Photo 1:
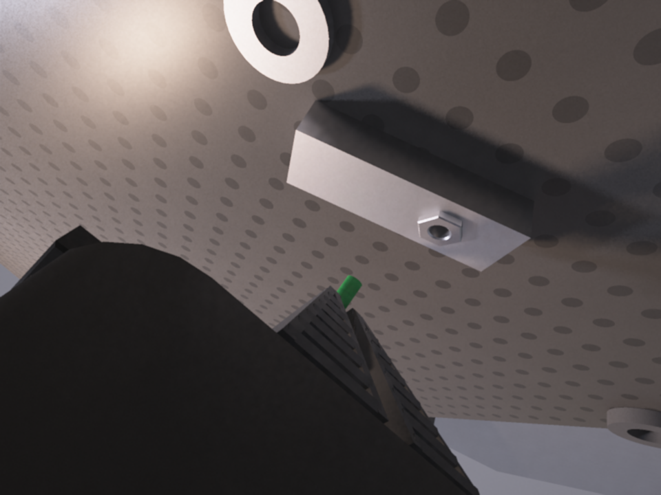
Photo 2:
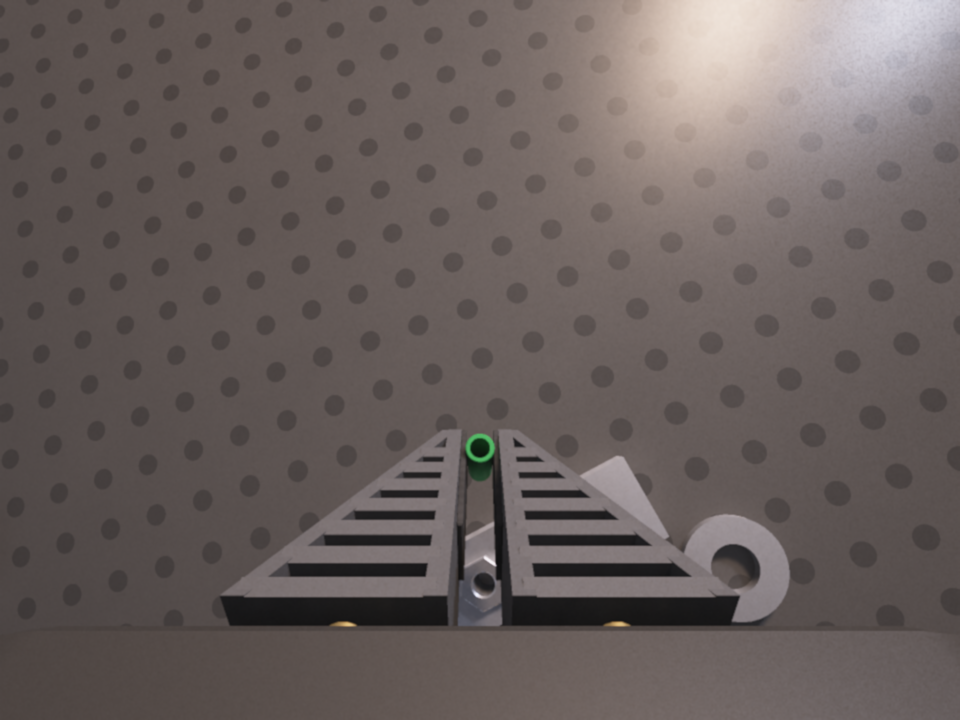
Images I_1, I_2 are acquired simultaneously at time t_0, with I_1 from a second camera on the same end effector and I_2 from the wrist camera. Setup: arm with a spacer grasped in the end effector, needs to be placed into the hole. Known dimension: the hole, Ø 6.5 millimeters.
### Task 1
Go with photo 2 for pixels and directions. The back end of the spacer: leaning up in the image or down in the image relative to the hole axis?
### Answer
Up
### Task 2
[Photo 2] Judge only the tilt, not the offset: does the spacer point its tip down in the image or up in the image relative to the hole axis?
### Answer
Down
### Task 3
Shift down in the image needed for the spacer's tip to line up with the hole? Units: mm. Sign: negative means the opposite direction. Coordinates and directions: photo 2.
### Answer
32.9
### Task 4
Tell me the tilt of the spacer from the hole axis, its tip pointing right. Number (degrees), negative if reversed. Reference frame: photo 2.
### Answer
-7
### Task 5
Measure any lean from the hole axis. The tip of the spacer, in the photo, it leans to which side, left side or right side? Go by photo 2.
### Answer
left
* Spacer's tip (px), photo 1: (354, 280)
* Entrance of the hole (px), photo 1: (439, 232)
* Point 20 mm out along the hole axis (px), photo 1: (425, 285)
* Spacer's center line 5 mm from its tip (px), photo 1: (347, 291)
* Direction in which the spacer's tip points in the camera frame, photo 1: [0.56, -0.73, 0.38]
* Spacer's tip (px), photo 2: (479, 469)
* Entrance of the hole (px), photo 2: (483, 584)
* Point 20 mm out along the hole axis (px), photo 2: (473, 606)
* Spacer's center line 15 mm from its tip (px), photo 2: (479, 459)
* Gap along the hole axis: 13.6 mm
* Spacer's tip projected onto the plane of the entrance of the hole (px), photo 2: (486, 467)
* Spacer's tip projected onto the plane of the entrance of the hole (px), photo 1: (366, 251)
